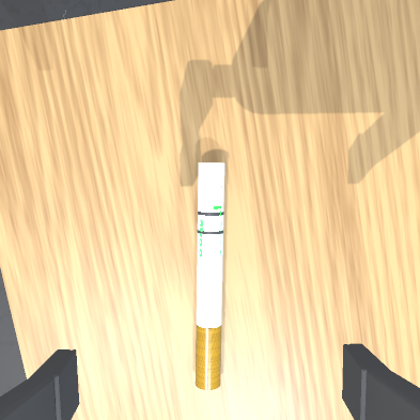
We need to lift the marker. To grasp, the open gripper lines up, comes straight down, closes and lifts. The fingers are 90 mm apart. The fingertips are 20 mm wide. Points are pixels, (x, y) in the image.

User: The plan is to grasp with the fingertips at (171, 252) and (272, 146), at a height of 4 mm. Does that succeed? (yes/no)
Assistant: yes
